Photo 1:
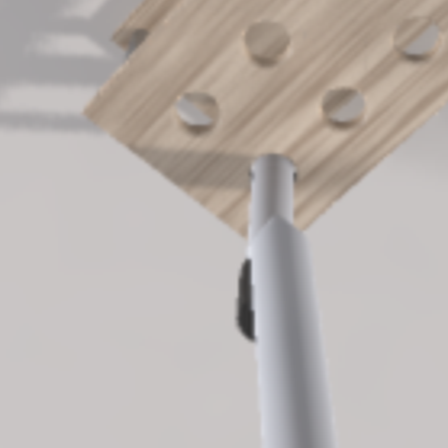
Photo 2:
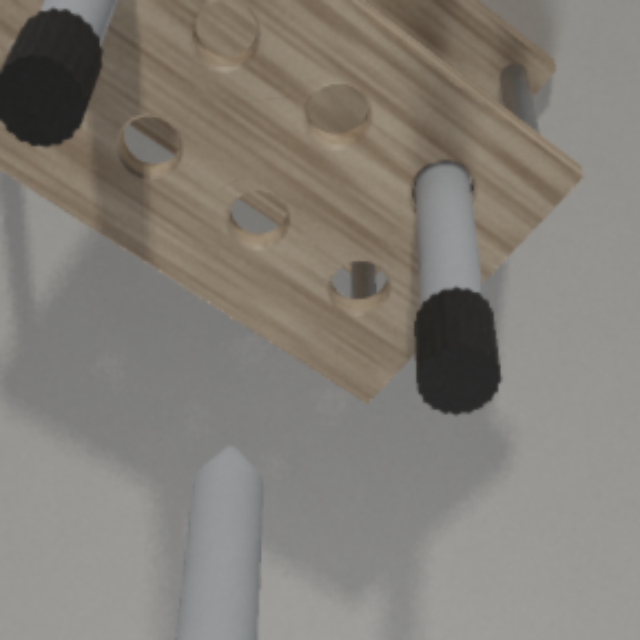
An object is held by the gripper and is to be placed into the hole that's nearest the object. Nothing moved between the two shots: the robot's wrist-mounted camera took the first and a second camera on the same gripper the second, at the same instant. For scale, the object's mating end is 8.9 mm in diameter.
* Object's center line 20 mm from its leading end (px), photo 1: [285, 299]
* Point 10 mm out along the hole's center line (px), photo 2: [253, 249]
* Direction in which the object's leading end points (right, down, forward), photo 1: [-0.05, -0.64, 0.77]
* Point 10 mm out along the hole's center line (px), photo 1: [265, 62]

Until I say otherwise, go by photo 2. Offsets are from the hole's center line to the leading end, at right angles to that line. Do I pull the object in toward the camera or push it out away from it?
Push it out away from the camera, 3 mm.

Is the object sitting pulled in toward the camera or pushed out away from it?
Pulled in toward the camera, 3 mm.
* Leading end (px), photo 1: [277, 220]
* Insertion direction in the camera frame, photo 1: [0.02, -0.61, 0.79]

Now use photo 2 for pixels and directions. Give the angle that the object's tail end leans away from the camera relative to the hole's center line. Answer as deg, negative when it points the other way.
-4.5

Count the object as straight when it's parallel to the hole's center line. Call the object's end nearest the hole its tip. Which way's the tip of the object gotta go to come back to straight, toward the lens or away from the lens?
Toward
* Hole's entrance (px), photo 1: [266, 44]
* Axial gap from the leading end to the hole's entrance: 70 mm
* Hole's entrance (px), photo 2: [257, 220]
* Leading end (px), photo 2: [230, 453]
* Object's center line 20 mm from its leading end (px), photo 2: [223, 544]
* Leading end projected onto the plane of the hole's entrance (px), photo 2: [261, 201]

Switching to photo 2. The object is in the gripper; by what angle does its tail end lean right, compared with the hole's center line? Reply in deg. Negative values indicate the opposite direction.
1.4
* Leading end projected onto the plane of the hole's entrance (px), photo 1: [282, 49]

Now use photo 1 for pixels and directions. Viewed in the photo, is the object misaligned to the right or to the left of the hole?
Right

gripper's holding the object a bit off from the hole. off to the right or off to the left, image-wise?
to the right

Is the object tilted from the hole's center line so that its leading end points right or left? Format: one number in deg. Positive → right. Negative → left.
-4.1

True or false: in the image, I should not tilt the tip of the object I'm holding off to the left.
True
